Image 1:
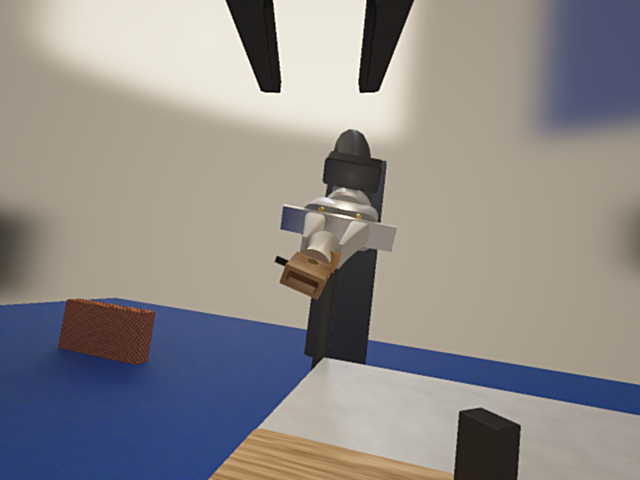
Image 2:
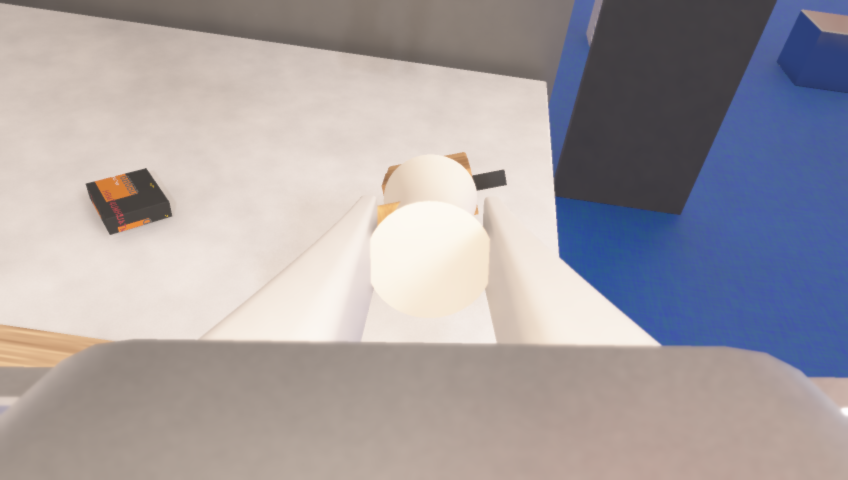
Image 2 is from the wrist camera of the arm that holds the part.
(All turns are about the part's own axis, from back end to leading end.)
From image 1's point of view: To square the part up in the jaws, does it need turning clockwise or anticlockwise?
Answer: Anticlockwise
